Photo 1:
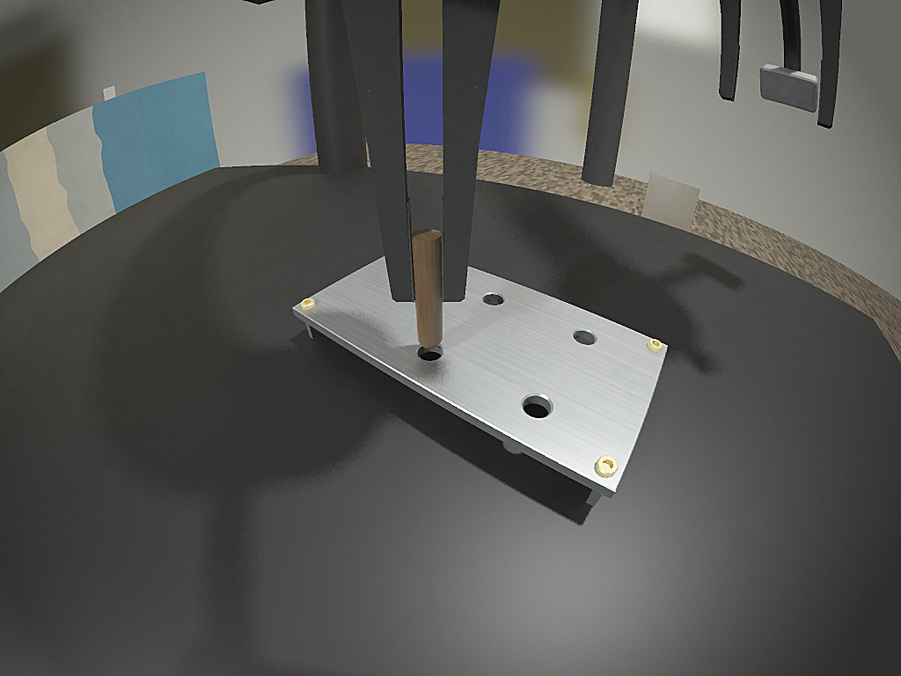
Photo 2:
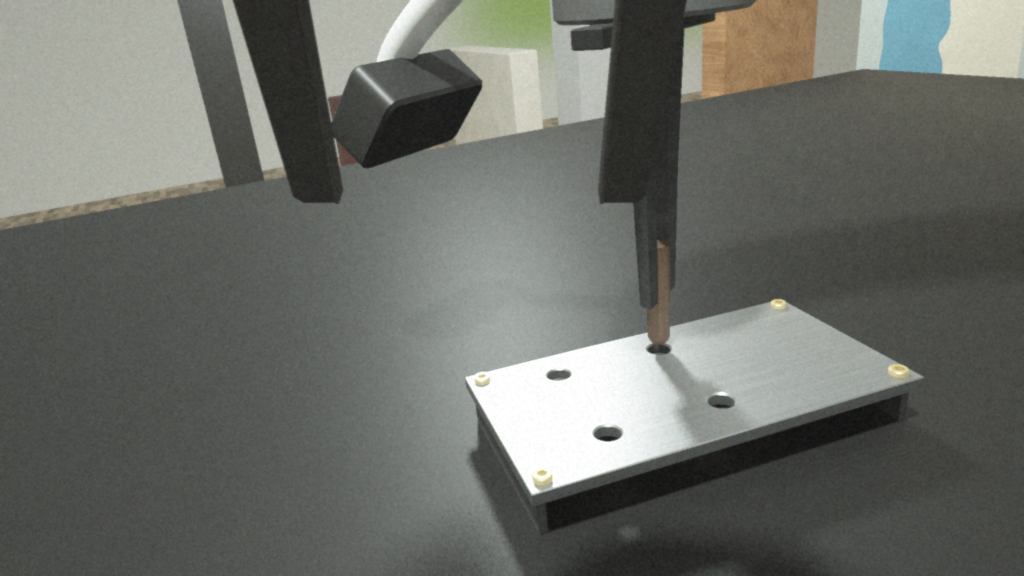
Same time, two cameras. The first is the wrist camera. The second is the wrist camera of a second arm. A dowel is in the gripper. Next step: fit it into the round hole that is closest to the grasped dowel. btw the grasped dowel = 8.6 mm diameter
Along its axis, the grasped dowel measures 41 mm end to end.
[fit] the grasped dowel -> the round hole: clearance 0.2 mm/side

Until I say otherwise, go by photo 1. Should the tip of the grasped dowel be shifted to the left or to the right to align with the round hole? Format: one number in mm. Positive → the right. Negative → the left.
-0.1

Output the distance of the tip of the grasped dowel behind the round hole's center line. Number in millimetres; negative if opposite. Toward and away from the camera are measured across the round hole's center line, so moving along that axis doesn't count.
+0.1

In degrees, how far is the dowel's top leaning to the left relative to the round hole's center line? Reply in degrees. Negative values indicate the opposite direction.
0

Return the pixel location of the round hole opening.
[430, 350]

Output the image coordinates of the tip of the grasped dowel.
[430, 345]

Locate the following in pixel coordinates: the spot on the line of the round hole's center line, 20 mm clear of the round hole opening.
[428, 303]

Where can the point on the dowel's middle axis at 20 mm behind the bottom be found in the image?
[428, 297]

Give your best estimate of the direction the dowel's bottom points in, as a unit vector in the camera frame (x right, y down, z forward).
[0.00, 0.76, 0.64]

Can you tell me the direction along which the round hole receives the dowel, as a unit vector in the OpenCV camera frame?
[0.00, 0.76, 0.65]

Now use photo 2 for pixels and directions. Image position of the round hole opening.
[659, 348]

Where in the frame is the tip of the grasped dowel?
[658, 343]

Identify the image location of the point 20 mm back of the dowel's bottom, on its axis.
[658, 296]

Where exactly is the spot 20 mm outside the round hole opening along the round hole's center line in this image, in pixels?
[658, 301]

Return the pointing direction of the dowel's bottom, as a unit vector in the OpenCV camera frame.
[0.09, 0.92, 0.39]

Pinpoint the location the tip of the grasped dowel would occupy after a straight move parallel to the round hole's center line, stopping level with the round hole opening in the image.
[659, 348]

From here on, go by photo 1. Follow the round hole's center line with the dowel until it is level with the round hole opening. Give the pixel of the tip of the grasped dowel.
[430, 350]
